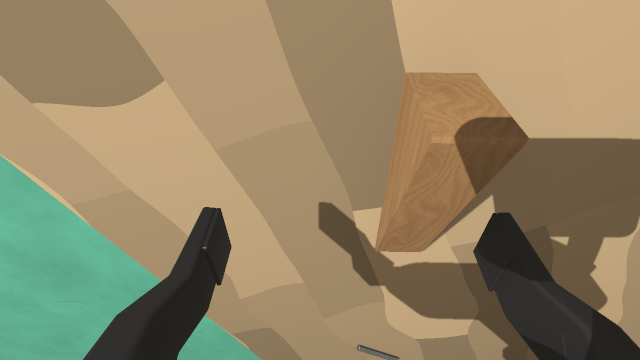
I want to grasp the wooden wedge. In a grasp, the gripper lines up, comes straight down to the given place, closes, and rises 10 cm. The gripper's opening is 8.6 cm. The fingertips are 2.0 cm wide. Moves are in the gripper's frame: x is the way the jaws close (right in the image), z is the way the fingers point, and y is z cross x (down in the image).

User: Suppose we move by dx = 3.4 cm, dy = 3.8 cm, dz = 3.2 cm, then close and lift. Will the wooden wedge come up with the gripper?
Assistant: Yes
